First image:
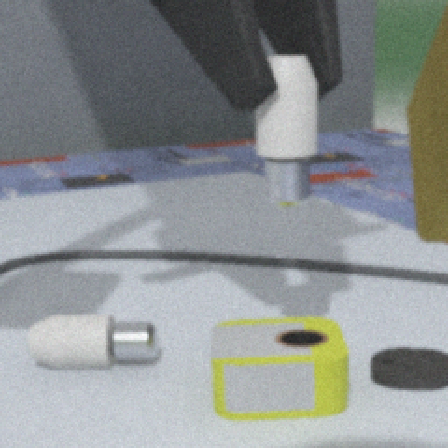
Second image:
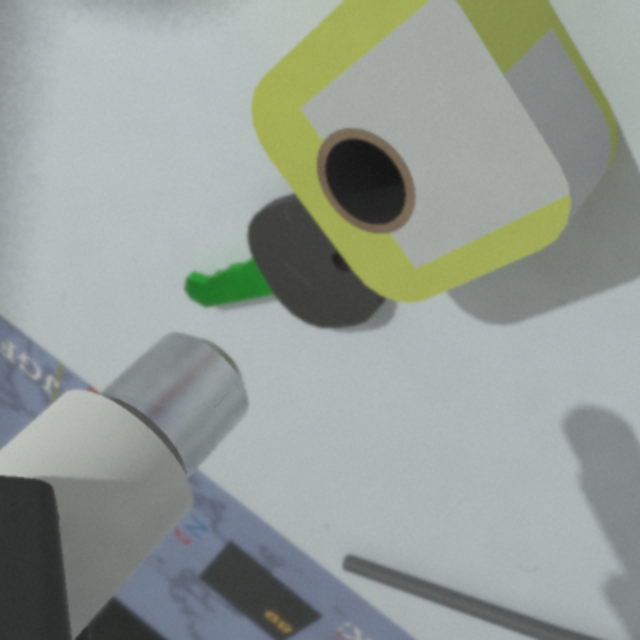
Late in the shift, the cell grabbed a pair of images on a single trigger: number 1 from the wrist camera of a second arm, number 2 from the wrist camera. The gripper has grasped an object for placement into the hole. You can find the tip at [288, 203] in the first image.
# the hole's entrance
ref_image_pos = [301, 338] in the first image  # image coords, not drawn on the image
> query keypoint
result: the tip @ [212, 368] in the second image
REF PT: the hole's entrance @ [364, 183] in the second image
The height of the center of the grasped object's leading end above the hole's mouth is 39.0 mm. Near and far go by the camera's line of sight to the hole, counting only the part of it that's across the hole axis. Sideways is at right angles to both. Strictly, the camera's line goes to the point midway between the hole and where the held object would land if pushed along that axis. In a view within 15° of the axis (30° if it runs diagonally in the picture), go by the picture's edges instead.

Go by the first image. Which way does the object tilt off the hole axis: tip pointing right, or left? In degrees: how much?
0°
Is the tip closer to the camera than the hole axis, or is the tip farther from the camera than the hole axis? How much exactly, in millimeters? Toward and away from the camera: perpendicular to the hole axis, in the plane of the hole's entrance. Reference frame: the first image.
2.3 mm farther
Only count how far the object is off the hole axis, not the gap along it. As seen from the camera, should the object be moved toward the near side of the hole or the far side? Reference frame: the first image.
near
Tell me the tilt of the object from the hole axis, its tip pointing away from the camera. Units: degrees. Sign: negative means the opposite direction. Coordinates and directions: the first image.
0
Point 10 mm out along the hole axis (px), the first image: [301, 305]
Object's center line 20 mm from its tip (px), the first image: [286, 130]
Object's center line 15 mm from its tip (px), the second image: [118, 462]
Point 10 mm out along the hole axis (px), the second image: [325, 221]
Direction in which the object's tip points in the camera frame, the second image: [0.52, -0.65, 0.56]
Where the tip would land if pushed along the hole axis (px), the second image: [391, 189]
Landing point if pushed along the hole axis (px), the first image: [290, 335]
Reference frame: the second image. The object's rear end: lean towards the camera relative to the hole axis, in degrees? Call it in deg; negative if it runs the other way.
0
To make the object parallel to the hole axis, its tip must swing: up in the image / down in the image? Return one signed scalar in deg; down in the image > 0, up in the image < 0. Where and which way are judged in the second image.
0
